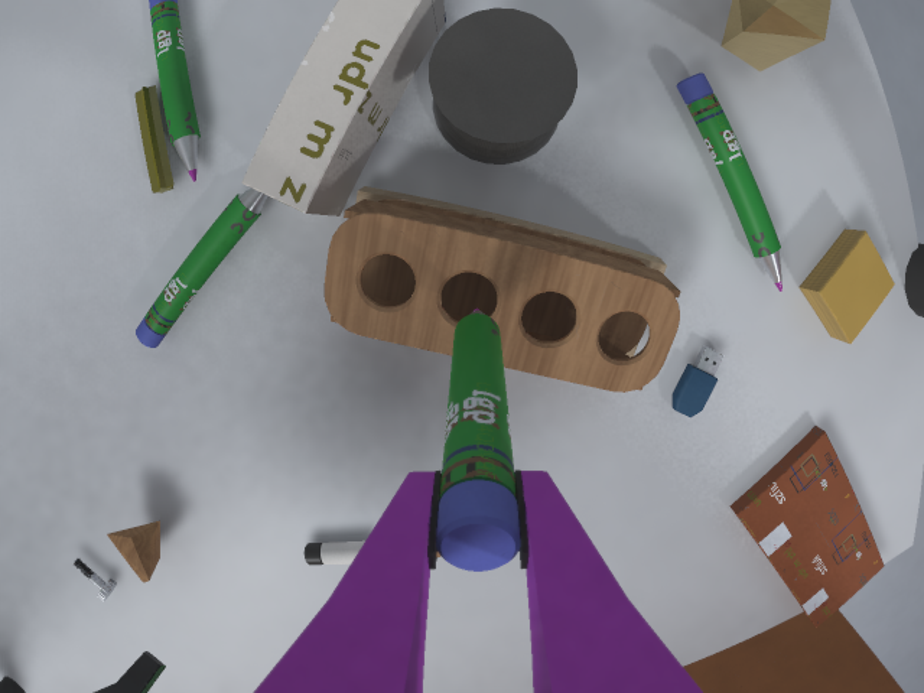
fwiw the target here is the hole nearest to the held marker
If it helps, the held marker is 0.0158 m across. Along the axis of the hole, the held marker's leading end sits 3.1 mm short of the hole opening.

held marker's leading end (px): (477, 310)
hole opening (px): (468, 300)
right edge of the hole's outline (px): (497, 304)
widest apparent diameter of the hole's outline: 57 px
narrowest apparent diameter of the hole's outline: 53 px
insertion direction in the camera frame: [0.06, -0.44, 0.89]
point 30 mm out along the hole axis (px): (464, 330)
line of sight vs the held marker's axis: 22 deg
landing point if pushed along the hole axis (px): (477, 307)

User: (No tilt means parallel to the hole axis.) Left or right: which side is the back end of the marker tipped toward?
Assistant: Right

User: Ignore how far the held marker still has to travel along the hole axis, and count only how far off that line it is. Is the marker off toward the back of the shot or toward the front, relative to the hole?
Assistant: Toward the back

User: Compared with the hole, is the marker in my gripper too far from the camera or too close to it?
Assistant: It's too far from the camera.

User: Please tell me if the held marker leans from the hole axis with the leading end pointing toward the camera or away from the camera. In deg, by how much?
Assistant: toward, 1 deg
